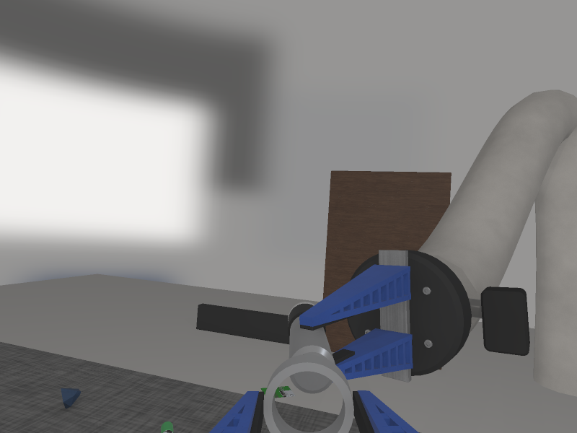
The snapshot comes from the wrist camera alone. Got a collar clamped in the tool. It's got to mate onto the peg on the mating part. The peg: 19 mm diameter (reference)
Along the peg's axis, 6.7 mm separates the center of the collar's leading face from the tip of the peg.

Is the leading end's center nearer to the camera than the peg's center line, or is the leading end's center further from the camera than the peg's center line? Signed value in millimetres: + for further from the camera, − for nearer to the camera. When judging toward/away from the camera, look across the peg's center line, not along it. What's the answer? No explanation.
6.8
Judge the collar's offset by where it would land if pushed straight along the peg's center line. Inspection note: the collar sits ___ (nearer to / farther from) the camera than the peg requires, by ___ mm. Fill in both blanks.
Farther from, 6.8 mm
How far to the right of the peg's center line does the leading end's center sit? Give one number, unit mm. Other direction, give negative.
-2.7
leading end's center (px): (308, 397)
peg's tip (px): (312, 371)
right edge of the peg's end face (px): (331, 369)
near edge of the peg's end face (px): (310, 352)
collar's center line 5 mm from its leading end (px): (308, 403)
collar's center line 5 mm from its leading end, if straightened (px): (309, 403)
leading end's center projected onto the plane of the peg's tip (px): (307, 389)
